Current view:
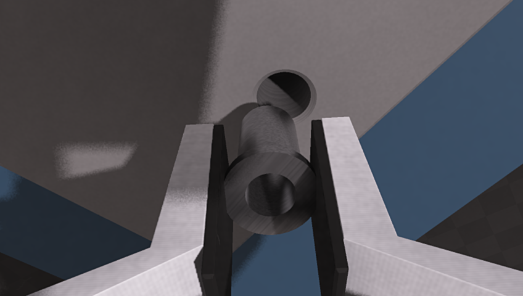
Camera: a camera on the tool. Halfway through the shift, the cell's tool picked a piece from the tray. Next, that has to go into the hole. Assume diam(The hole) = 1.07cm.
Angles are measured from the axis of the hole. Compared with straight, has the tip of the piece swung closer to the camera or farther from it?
farther
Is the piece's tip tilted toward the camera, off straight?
No.
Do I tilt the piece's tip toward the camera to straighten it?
Yes.
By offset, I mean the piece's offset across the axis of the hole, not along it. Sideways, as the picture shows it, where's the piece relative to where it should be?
Too far left
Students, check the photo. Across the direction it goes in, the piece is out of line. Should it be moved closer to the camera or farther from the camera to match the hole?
Closer
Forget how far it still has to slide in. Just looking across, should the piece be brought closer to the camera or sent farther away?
closer
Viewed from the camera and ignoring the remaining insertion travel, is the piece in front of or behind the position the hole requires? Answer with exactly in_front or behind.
behind
